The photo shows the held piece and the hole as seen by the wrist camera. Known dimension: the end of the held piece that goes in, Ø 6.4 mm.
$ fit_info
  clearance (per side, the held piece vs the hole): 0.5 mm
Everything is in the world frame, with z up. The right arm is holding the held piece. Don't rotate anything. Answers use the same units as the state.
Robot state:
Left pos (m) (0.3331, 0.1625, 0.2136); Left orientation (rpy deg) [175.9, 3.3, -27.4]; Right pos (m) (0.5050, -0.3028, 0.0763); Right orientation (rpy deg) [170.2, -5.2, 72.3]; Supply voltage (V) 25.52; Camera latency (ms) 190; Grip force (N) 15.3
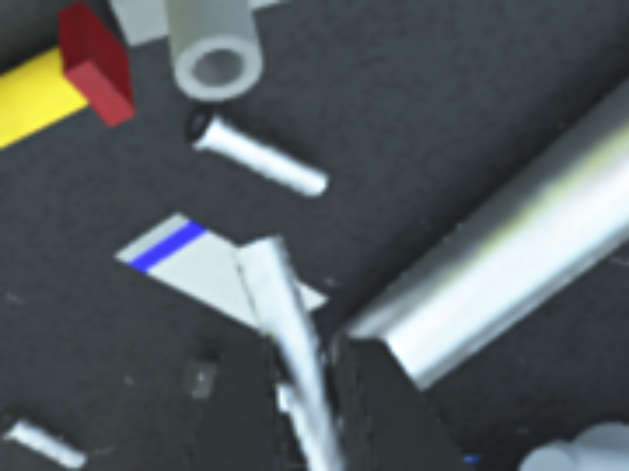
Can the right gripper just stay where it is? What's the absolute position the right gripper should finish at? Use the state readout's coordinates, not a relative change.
(0.5050, -0.3028, 0.0763)
